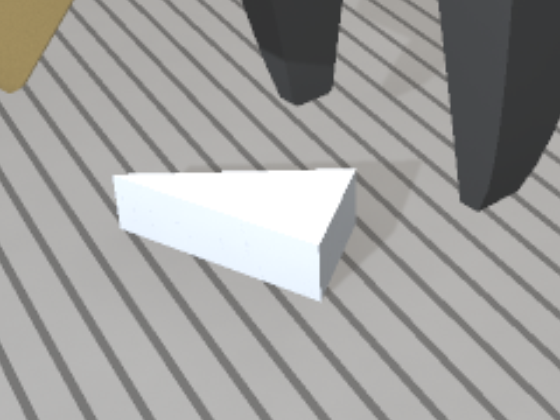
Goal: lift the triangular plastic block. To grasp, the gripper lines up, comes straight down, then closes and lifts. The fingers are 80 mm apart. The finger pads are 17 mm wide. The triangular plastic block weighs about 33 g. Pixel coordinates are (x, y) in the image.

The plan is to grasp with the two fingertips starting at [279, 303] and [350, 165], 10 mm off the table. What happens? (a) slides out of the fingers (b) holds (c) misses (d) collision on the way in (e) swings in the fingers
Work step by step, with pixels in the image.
Way in: clear.
The fingers overlap it by 11 mm from their tips.
Width at the pads: 44 mm
Once gripped, the pads press on it head-on.
Weight: about 33 g
Center of mass: [262, 222], 21 mm horizontally from the middle of where it's gripped
The pads can hold that.
Answer: b
